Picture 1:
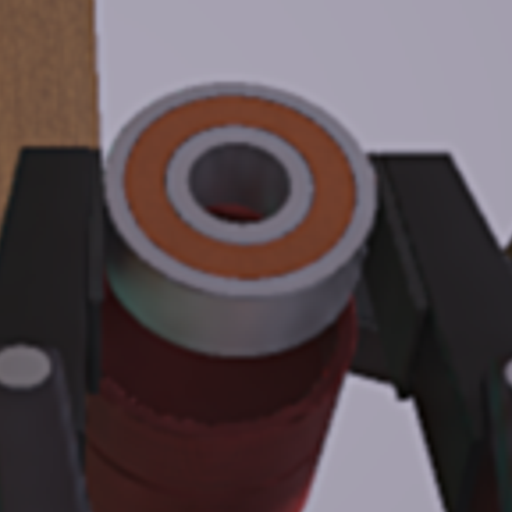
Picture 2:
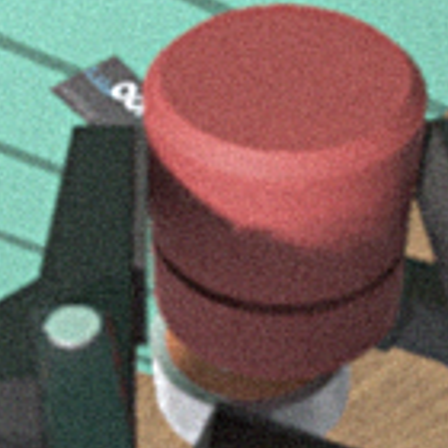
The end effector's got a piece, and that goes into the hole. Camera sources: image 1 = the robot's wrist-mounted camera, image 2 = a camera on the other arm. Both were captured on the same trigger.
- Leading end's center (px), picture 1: (229,243)
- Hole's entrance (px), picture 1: (208,308)
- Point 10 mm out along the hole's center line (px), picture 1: (216,252)
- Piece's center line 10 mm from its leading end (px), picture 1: (238,185)
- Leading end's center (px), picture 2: (249,331)
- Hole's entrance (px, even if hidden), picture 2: (274,285)
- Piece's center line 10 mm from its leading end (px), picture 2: (252,380)
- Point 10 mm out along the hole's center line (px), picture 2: (272,336)
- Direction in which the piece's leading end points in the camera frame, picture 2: [-0.11, -0.75, -0.66]
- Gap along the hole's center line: 7.8 mm
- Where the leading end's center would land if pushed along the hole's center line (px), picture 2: (250,291)
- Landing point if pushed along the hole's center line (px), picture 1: (222,287)
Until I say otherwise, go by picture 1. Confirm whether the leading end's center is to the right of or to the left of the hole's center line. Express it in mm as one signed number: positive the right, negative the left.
1.1
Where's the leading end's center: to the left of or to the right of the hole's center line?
Right
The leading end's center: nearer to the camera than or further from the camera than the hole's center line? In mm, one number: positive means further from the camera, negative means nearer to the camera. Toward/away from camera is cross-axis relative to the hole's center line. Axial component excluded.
3.1
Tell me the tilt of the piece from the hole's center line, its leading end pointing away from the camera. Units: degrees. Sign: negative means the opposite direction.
3
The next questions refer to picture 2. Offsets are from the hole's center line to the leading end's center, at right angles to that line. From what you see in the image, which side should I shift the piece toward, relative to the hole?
The right
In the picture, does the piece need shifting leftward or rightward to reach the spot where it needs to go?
It needs shifting rightward.
